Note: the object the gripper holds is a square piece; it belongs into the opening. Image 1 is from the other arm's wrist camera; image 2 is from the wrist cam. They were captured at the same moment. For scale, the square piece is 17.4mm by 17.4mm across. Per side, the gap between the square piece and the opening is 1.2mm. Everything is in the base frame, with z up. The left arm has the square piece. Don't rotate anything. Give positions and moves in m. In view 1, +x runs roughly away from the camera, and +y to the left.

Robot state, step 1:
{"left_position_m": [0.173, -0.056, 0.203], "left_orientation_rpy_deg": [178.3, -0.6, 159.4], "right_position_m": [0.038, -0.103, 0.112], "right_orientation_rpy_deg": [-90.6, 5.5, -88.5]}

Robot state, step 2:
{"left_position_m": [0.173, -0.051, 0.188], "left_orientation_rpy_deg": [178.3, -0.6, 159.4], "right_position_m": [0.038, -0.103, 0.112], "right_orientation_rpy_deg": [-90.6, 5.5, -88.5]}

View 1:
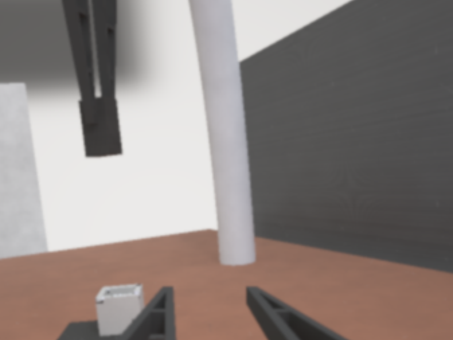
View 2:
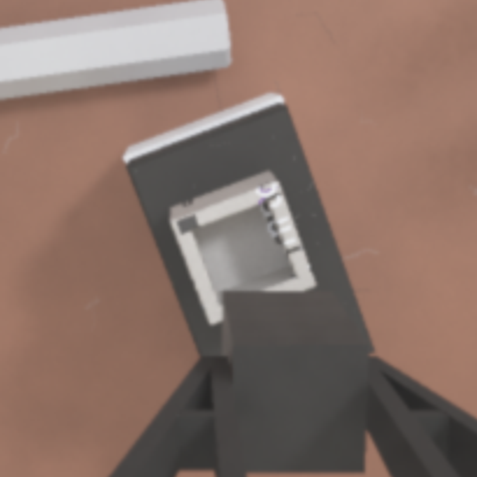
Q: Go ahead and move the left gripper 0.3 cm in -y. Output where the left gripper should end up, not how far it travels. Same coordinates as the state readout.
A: [0.173, -0.054, 0.188]
